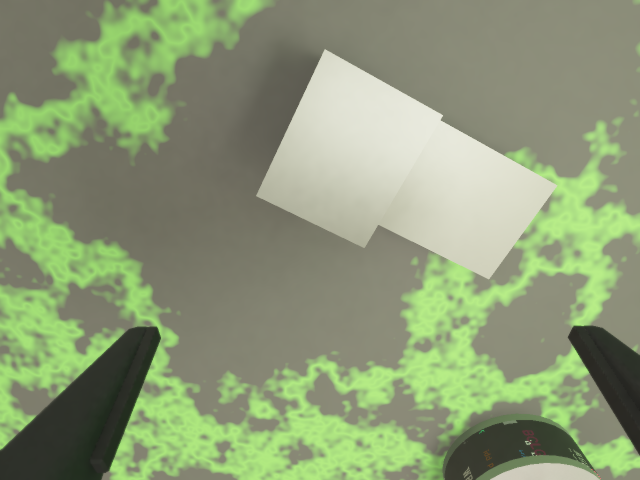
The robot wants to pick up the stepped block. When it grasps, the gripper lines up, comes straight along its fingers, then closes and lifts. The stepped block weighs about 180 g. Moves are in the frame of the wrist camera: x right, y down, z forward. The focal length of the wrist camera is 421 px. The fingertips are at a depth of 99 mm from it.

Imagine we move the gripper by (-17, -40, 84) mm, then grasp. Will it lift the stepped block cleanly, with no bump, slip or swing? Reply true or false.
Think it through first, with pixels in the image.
Open fingertips: (195, 196) and (415, 195)
Their height above the table: 22 mm
Way in: clear.
The fingers overlap it by 37 mm from their tips.
They meet a corner or a slope.
That's too steep for friction to hold.
Answer: false

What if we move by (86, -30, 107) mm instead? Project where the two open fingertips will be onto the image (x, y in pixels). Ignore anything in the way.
(418, 223) and (615, 222)
